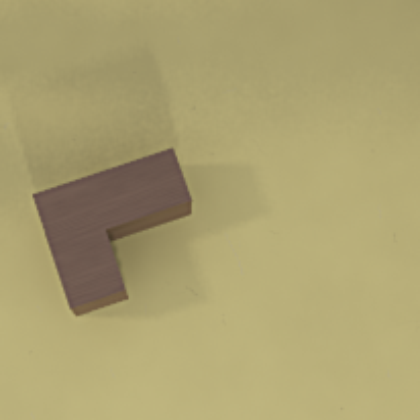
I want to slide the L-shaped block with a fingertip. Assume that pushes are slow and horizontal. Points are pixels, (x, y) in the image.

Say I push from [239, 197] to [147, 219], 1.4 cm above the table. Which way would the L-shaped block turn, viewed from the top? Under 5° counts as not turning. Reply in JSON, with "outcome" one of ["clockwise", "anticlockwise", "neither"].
{"outcome": "neither"}
